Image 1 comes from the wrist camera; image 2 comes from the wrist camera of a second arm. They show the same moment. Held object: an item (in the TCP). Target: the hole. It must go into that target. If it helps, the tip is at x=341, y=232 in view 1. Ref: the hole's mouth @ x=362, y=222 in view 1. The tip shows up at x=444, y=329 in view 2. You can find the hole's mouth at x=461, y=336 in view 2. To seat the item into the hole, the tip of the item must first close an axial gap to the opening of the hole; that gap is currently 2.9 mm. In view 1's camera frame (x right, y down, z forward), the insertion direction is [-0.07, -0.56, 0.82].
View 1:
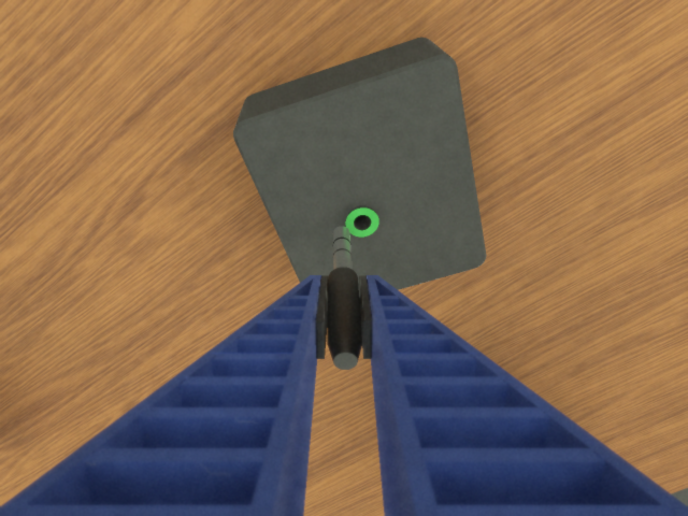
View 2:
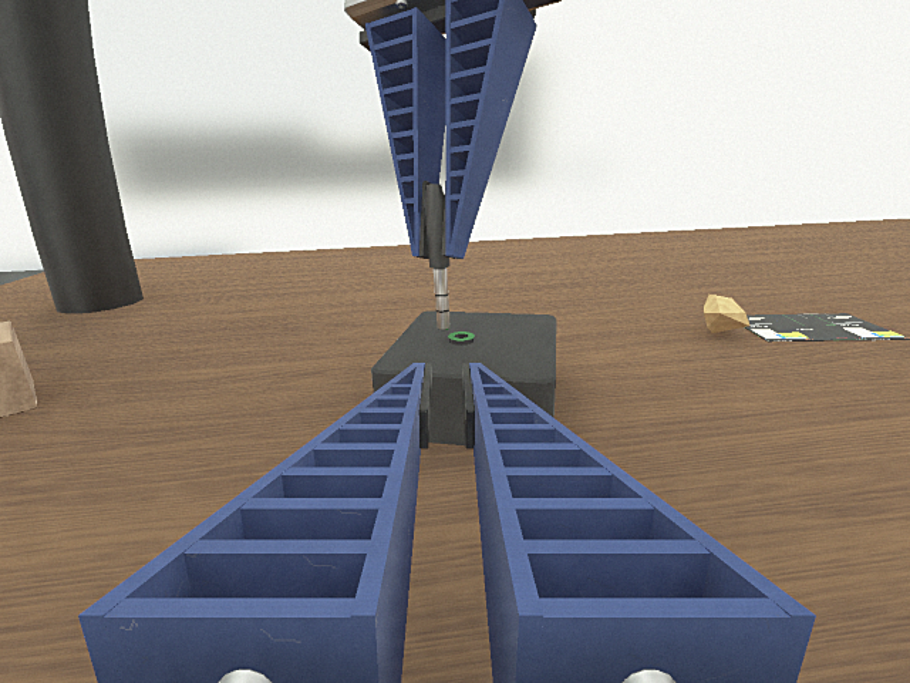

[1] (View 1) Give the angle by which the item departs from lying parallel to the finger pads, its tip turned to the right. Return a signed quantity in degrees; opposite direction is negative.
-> -1
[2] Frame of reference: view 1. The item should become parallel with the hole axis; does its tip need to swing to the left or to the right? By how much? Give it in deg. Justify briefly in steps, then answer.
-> Tip at x=341, y=232
50 mm back along its center line: x=344, y=320
If it were straight, that would be at x=353, y=323
The difference has a component of 8.2 px to the left
At about 3.52 px/mm, that's 8.2 / 3.52 = 2.3 mm
Its tail end leans asin(2.3 / 50) = 3° that way, so its tip points to the right
So: left, 3 deg
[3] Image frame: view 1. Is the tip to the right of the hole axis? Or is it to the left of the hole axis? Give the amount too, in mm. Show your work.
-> Tip at x=341, y=232, hole at x=362, y=222
Gap along the axis ≈ 2.9 mm
Pushed straight in, it lands at x=340, y=228
Its miss has a component of 22.1 px to the left
Scale that way ≈ 2.65 px/mm
Offset = 22.1 / 2.65 = 8.3 mm
So: left, 8.3 mm
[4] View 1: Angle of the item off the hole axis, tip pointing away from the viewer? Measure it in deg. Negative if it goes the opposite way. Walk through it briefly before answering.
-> Tip at x=341, y=232
50 mm back along its center line: x=344, y=320
If it were straight, that would be at x=353, y=323
The difference has a component of 4.1 px toward the viewer
At about 2.62 px/mm, that's 4.1 / 2.62 = 1.6 mm
Its tail end leans asin(1.6 / 50) = 2° that way, so its tip points away from the viewer
So: +2
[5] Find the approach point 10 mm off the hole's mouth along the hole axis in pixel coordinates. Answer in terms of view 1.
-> x=365, y=236
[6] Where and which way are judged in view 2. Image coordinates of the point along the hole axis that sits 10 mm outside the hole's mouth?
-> x=460, y=316
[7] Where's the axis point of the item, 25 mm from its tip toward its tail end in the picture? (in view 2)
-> x=440, y=277
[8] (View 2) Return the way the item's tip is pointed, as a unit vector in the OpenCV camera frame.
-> [0.07, 0.95, 0.31]
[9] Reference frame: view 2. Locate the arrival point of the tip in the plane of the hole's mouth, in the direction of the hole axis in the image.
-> x=444, y=335
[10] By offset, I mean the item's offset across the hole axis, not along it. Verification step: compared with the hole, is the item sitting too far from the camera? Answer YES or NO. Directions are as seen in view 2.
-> YES
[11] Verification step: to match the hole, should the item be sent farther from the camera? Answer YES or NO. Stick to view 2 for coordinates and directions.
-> NO
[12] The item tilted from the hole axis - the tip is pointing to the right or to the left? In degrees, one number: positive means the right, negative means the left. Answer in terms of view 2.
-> +2
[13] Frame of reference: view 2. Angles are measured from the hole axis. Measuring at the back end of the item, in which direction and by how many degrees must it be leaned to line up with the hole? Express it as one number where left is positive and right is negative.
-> -2°
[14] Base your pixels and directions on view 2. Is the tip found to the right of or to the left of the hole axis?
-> left
